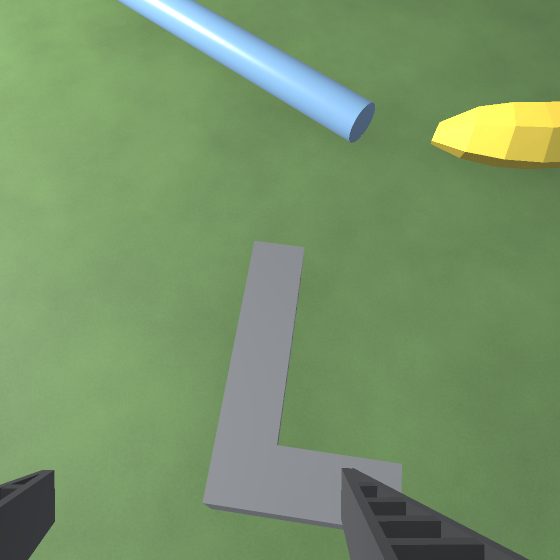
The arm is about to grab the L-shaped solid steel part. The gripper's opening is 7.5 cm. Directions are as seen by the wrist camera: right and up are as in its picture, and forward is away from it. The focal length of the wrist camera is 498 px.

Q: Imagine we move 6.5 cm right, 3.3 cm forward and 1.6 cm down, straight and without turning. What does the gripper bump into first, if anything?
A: The L-shaped solid steel part

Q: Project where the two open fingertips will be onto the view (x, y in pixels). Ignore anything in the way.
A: (298, 502) and (525, 500)

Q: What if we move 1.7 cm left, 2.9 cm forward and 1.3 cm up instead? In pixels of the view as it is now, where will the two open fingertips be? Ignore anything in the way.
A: (42, 417) and (278, 416)

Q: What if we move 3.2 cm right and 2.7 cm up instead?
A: (177, 393) and (462, 392)

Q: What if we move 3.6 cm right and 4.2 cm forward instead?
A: (213, 442) and (429, 441)

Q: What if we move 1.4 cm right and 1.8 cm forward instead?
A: (129, 469) and (381, 468)

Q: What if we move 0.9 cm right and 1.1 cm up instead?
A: (88, 451) and (374, 450)
